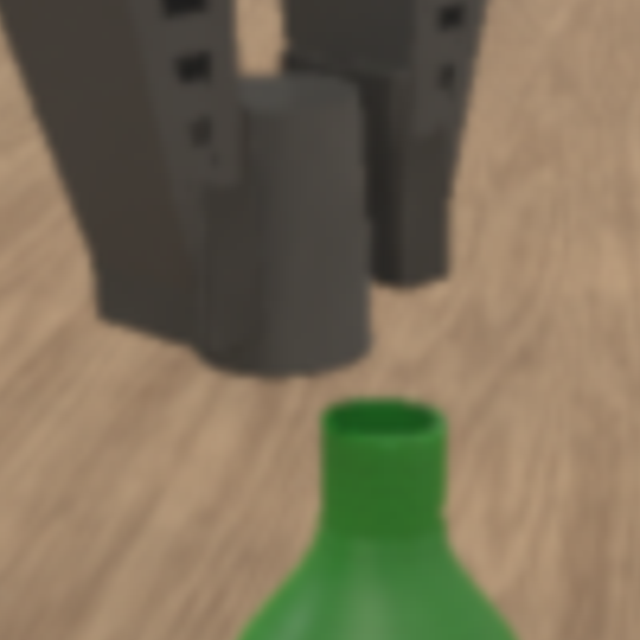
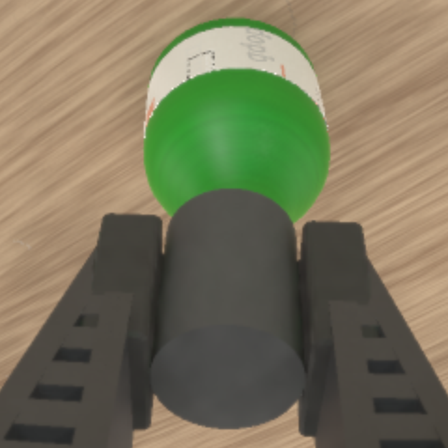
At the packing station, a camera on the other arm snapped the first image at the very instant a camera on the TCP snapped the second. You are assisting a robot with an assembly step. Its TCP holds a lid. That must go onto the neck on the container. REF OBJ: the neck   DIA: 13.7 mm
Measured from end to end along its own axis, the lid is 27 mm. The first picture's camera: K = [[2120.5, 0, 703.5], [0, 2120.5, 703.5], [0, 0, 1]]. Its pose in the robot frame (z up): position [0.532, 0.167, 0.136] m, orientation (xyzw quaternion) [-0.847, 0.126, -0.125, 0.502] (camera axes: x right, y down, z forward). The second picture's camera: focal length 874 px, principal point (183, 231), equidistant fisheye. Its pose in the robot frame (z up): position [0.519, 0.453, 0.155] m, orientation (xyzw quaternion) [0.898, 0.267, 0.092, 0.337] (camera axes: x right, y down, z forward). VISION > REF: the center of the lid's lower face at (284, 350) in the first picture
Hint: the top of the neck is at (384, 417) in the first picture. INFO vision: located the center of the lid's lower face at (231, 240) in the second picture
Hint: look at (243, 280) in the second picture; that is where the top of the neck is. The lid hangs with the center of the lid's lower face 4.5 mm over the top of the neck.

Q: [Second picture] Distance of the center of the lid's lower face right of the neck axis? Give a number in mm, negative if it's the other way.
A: -1.6
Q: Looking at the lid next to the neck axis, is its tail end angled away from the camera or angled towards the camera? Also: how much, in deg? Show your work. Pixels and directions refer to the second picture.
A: Leading end at (231, 240)
20 mm back along its center line: (228, 338)
If it were straight, that would be at (235, 344)
The difference has a component of 5.6 px towards the camera
At about 5.22 px/mm, that's 5.6 / 5.22 = 1.1 mm
Its tail end leans asin(1.1 / 20) = 3° that way, so its leading end points away from the camera
=> towards, 3 degrees
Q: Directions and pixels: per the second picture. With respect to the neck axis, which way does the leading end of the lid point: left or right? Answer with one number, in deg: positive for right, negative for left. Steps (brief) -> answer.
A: Leading end at (231, 240)
20 mm back along its center line: (228, 338)
If it were straight, that would be at (235, 344)
The difference has a component of 6.3 px left
At about 7.84 px/mm, that's 6.3 / 7.84 = 0.8 mm
Its tail end leans asin(0.8 / 20) = 2° that way, so its leading end points right
=> +2
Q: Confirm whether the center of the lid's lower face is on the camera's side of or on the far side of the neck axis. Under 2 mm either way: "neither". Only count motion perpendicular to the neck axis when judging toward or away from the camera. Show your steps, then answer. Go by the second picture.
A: The second picture: leading end at (231, 240), neck at (243, 280)
The first picture: leading end at (284, 350), neck at (384, 417)
Let g be the gap along the axis, d the offset away from the second picture's camera, and s the offset to the right in the second picture
s ≈ -1.6 mm
In the second picture it looks -5.8 mm out along the axis: 0.7 g + 0.72 d + 0.01 s = -5.8
In the first picture it looks 6.7 mm out along the axis: 0.94 g - 0.23 d + 0.27 s = 6.7
Solving: g = 4.5 mm, d = -12.4 mm
=> camera's side
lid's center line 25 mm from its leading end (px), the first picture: (265, 114)
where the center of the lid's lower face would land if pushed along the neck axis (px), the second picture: (230, 220)
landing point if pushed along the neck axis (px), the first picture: (284, 391)
